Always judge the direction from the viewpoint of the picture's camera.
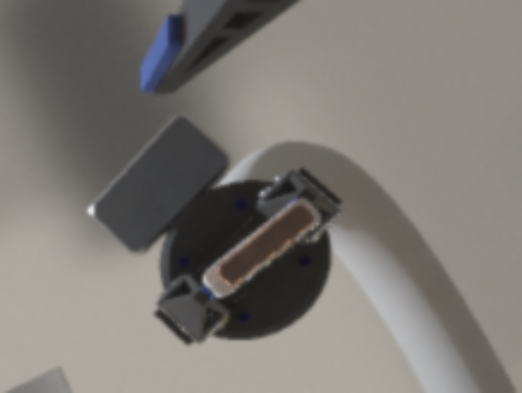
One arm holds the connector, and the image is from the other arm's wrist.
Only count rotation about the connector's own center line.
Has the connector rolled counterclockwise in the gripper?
No
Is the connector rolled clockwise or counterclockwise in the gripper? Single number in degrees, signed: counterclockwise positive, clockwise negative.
-6
